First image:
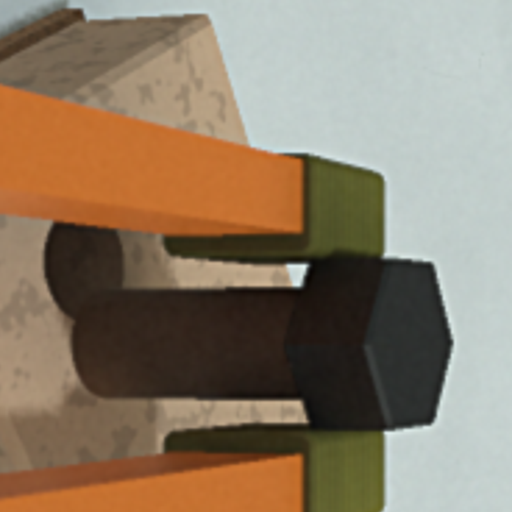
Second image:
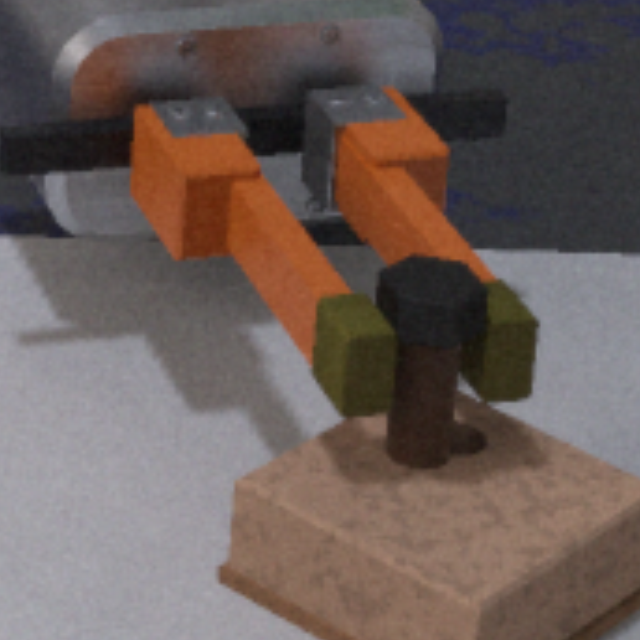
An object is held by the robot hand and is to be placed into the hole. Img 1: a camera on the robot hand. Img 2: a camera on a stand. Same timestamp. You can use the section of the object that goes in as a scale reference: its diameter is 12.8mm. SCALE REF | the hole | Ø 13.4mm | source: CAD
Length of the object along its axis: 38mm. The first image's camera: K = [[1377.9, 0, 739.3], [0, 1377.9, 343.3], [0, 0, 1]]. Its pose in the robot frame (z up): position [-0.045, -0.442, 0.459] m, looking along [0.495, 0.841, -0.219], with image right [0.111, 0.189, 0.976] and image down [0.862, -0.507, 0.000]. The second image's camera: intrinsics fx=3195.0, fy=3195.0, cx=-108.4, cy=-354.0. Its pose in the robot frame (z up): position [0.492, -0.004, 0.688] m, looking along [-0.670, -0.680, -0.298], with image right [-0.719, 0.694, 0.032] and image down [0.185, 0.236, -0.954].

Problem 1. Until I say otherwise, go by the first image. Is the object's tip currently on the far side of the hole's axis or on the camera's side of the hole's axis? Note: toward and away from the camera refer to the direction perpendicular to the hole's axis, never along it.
Far side

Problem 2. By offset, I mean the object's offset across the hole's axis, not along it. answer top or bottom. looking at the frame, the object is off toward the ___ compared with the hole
bottom

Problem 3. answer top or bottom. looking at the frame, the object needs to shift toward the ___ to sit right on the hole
top

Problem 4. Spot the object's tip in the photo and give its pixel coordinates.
(109, 343)

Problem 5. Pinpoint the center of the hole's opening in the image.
(85, 263)

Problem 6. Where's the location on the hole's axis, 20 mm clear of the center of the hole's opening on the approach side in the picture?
(244, 261)

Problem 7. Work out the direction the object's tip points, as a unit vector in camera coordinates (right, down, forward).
[-0.98, 0.00, 0.22]

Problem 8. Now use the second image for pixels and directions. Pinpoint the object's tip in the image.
(417, 452)

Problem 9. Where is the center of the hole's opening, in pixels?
(452, 438)

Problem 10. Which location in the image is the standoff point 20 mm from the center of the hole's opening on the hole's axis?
(461, 348)

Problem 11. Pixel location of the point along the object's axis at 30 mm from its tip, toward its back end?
(430, 316)

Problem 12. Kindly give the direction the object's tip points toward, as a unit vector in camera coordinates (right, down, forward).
[-0.03, 0.95, 0.30]

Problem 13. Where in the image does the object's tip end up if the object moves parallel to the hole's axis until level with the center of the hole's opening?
(417, 452)

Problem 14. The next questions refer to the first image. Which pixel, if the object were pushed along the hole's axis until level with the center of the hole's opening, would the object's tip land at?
(108, 343)
